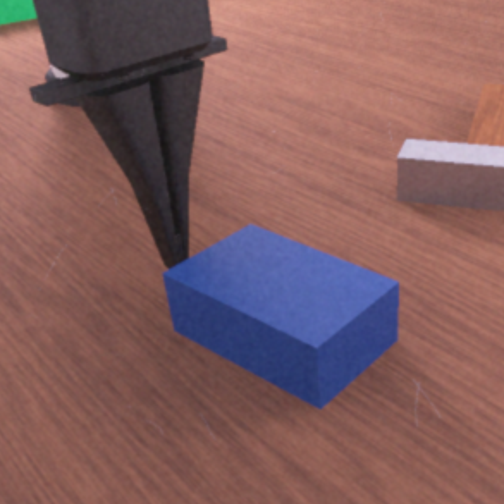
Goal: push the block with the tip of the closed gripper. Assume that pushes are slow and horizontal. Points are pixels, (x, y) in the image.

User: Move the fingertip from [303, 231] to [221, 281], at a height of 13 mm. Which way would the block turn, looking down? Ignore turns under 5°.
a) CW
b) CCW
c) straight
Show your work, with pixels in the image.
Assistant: In the image, it goes mostly left.
The center of mass is at [282, 307]. Projected to the push's height, it's at [282, 313].
The push's line passes above the center of mass.
Pushing left, above the center of mass, turns it counterclockwise.
Answer: b
